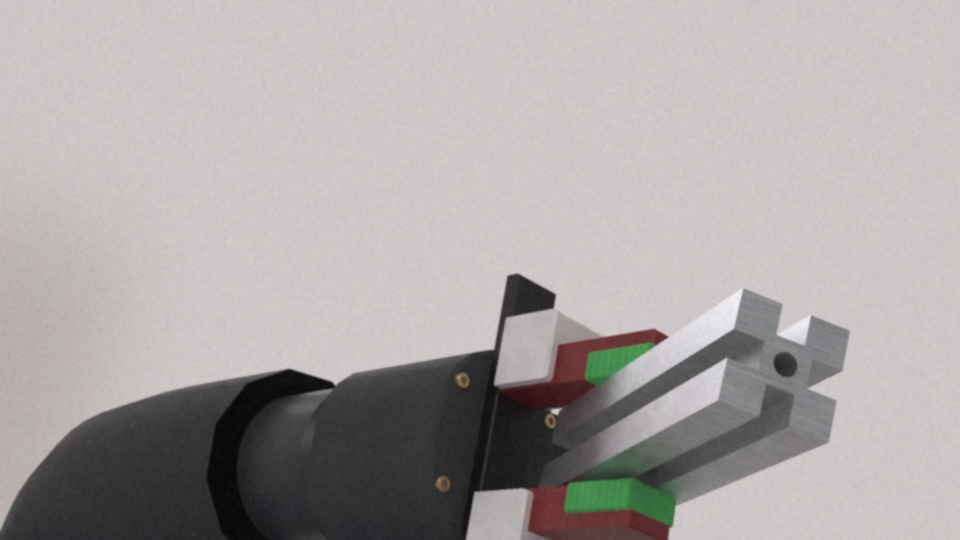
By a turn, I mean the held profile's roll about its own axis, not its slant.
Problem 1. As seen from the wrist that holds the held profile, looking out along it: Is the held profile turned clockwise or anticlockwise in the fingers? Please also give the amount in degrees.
anticlockwise, 6°
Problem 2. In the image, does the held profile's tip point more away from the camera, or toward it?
toward
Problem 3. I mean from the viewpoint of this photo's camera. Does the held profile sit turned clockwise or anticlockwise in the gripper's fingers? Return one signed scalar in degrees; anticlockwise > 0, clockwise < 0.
-6
